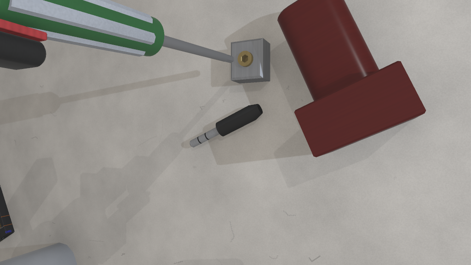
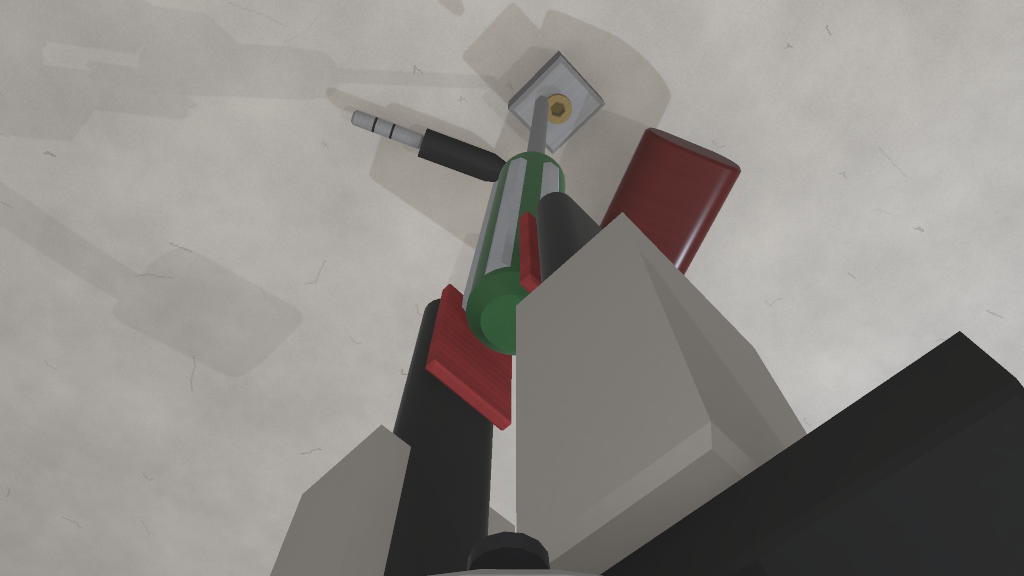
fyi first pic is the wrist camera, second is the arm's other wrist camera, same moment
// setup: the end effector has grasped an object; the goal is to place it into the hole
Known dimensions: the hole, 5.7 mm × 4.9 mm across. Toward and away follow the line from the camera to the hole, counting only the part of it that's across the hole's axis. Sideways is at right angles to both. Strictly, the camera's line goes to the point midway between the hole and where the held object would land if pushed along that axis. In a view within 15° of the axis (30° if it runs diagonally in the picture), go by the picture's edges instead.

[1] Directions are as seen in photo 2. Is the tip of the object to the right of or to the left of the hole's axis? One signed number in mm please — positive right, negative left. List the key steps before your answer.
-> Tip at (542, 101), hole at (557, 109)
Gap along the axis ≈ 7.1 mm
Pushed straight in, it lands at (541, 98)
Its miss has a component of 16.3 px left
Scale that way ≈ 2.58 px/mm
Offset = 16.3 / 2.58 = 6.3 mm
So: -6.3
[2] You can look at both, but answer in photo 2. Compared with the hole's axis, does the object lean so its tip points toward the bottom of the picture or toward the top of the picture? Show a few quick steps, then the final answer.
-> Tip at (542, 101)
50 mm back along its center line: (537, 142)
If it were straight, that would be at (548, 131)
The difference has a component of 10.2 px toward the bottom of the picture
At about 3.19 px/mm, that's 10.2 / 3.19 = 3.2 mm
Its rear end leans asin(3.2 / 50) = 4° that way, so its tip points toward the top of the picture
So: up
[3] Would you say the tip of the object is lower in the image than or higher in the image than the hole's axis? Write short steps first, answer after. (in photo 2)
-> Tip at (542, 101), hole at (557, 109)
Gap along the axis ≈ 7.1 mm
Pushed straight in, it lands at (541, 98)
Its miss has a component of 11.2 px toward the top of the picture
Scale that way ≈ 2.63 px/mm
Offset = 11.2 / 2.63 = 4.3 mm
So: higher
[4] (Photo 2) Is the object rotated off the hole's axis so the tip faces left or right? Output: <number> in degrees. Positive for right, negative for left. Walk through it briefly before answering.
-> Tip at (542, 101)
50 mm back along its center line: (537, 142)
If it were straight, that would be at (548, 131)
The difference has a component of 10.6 px left
At about 3.2 px/mm, that's 10.6 / 3.2 = 3.3 mm
Its rear end leans asin(3.3 / 50) = 4° that way, so its tip points right
So: +4
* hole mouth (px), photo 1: (244, 58)
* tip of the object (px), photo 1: (230, 59)
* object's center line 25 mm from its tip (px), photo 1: (213, 54)
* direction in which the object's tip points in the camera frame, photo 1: [0.42, -0.09, 0.90]
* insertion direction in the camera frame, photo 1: [0.42, 0.00, 0.91]
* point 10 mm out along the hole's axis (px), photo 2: (559, 114)
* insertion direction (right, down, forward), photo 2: [0.00, -0.44, 0.90]
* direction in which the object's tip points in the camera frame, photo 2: [0.07, -0.49, 0.87]
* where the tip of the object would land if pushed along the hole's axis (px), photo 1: (235, 61)
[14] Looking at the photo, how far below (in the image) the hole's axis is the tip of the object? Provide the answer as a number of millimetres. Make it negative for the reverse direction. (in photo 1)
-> +5.0
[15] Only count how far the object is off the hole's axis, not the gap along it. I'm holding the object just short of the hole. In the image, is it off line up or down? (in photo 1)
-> down
